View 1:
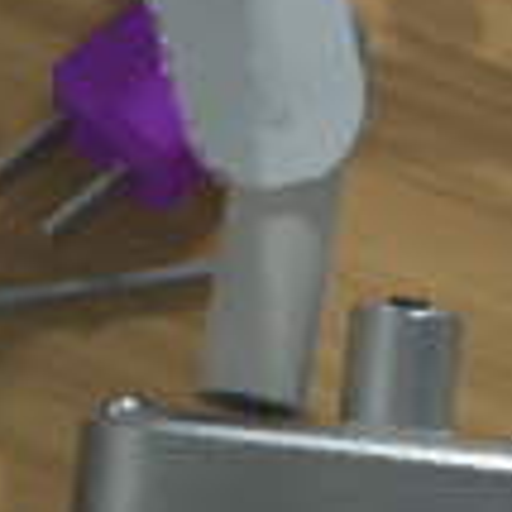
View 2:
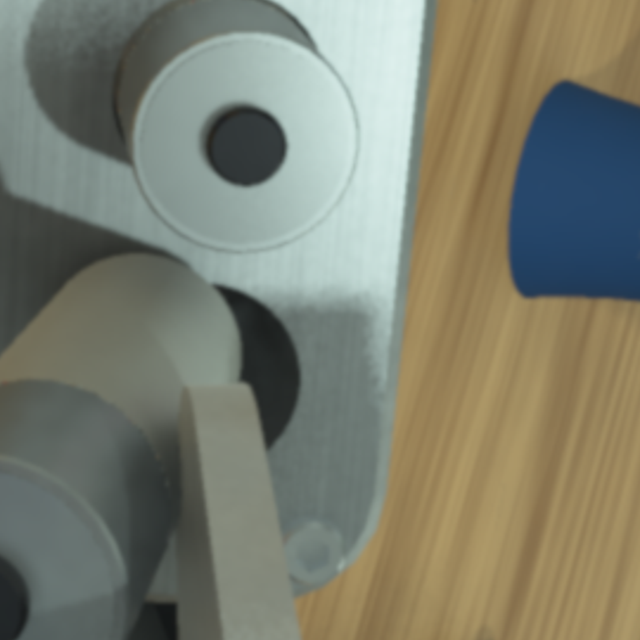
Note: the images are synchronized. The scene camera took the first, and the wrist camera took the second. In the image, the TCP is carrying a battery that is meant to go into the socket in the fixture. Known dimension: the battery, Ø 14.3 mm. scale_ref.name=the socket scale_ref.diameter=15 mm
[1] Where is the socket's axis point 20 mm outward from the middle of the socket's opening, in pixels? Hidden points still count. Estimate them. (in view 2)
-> (225, 484)
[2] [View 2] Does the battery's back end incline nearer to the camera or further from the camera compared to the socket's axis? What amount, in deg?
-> Nearer, 7 degrees
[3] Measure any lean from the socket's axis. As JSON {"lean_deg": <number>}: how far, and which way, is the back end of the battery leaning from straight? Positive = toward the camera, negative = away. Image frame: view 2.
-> {"lean_deg": 7}
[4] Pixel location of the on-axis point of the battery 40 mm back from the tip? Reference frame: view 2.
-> (24, 531)
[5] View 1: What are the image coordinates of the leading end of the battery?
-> (249, 407)
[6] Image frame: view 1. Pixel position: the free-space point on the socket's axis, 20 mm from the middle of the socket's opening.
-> (242, 260)
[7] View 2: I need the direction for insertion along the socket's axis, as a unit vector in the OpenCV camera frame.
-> [0.01, -0.25, 0.97]
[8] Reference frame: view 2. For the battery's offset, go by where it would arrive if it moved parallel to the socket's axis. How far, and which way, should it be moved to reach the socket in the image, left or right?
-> 3.4 mm right
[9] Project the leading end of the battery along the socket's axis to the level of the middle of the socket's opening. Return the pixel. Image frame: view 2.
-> (139, 342)
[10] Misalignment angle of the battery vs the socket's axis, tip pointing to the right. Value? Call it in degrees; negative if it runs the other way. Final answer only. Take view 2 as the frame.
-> 11
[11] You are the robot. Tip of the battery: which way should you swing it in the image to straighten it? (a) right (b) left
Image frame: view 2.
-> b
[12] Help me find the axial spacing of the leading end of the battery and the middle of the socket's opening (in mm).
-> 1.9 mm
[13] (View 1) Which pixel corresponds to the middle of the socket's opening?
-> (225, 421)
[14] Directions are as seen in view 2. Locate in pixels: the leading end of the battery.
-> (141, 351)
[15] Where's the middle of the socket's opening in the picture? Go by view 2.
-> (197, 381)
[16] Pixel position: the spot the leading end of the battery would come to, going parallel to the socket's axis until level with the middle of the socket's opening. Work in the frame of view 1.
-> (247, 422)
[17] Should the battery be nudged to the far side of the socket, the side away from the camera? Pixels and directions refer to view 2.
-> Yes
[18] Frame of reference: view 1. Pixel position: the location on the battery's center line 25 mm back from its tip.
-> (281, 214)
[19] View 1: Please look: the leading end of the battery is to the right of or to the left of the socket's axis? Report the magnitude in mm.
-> Right, 2.8 mm
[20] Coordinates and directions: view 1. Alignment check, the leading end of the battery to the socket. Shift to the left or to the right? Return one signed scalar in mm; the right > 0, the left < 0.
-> -2.8
